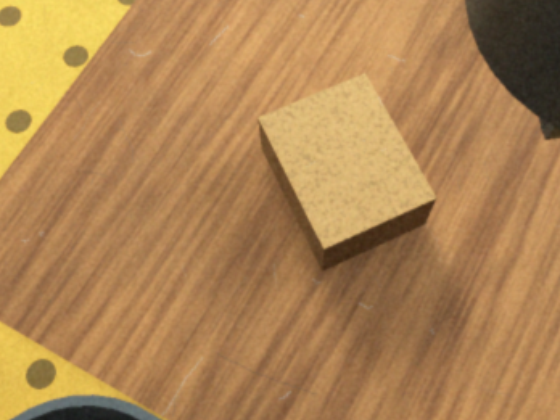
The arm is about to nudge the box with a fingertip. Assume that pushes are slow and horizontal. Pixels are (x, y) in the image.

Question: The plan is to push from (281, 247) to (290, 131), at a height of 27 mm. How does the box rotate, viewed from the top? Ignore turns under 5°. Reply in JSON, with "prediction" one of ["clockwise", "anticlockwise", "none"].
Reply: {"prediction": "clockwise"}
